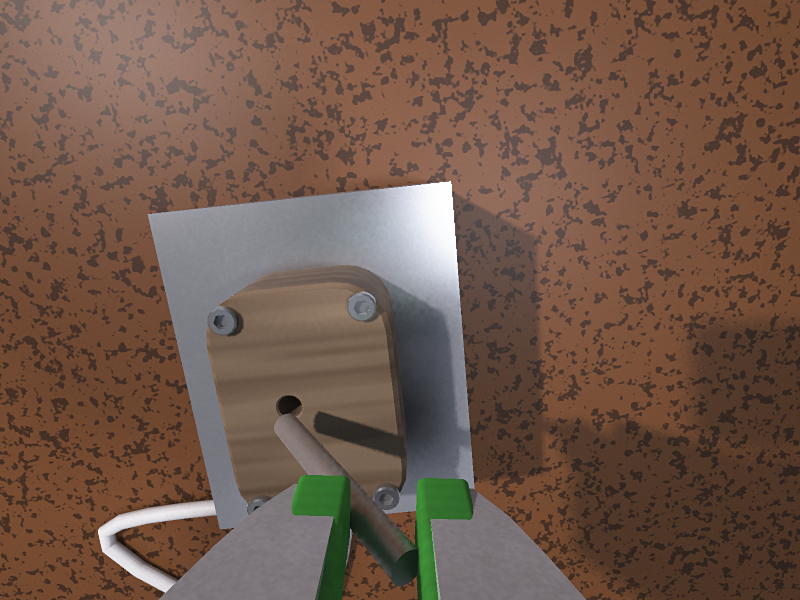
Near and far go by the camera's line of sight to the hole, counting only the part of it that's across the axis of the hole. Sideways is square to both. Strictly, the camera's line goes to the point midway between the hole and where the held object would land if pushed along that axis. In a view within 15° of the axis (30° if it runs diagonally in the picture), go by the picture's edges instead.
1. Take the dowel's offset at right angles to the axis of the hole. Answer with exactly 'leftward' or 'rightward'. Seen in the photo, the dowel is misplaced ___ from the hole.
rightward

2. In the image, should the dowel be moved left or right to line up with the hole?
Left

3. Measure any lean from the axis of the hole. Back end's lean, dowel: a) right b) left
a

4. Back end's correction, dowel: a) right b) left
b

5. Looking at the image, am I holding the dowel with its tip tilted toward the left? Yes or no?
Yes
